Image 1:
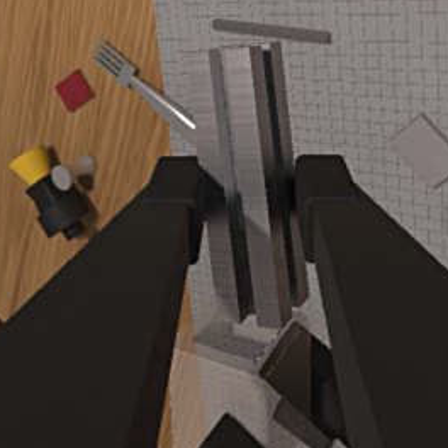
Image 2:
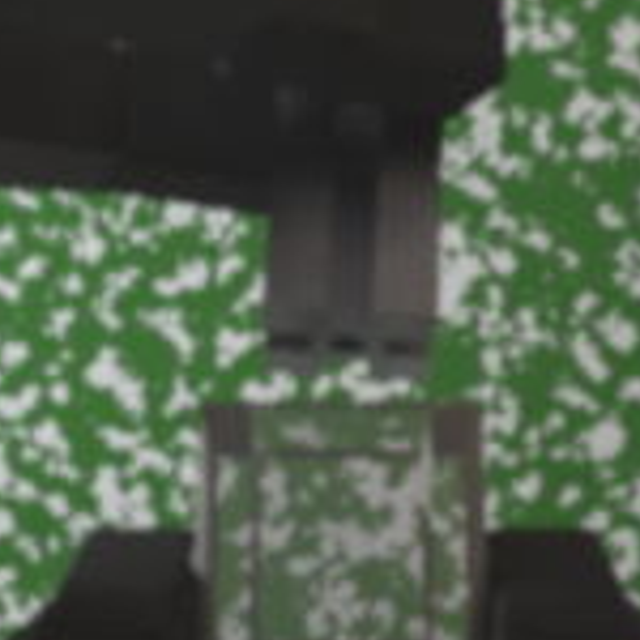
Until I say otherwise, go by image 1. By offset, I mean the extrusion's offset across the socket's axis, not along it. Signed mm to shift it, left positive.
5.5 mm

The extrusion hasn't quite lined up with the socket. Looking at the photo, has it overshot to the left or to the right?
It has overshot to the right.

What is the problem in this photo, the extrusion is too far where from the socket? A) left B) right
B

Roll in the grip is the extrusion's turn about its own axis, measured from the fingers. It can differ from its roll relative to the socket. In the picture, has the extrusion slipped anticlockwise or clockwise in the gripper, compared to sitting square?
clockwise

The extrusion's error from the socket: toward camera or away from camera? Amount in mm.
Toward camera, 2.4 mm.

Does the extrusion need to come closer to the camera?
No.

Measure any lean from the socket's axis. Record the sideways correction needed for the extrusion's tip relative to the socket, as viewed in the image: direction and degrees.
Left, 5°

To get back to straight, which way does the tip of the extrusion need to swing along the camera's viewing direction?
Away from the camera

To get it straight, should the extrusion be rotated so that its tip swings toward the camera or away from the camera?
Away from the camera

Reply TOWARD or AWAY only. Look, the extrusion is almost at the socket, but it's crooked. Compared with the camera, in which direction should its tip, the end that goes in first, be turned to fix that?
AWAY
